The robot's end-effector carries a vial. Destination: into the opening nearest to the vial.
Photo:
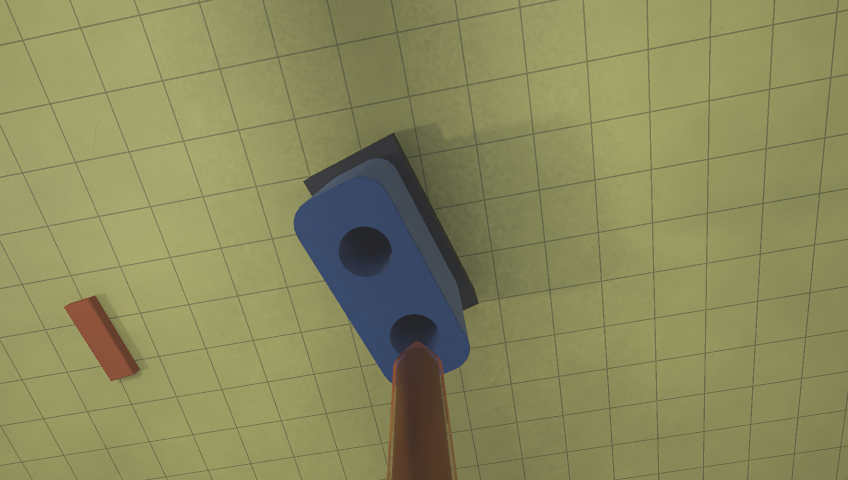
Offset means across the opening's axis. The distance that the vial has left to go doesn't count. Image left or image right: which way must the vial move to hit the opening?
Image left
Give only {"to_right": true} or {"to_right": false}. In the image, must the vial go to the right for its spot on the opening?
{"to_right": false}
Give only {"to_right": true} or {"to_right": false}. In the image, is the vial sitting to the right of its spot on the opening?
{"to_right": true}
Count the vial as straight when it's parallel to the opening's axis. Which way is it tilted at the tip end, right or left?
left
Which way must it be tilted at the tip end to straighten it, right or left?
right
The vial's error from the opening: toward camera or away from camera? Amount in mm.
Toward camera, 7.3 mm.
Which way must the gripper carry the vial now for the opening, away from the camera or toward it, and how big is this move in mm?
Away from the camera, 7.3 mm.
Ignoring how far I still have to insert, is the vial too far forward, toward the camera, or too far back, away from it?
It's too far forward.
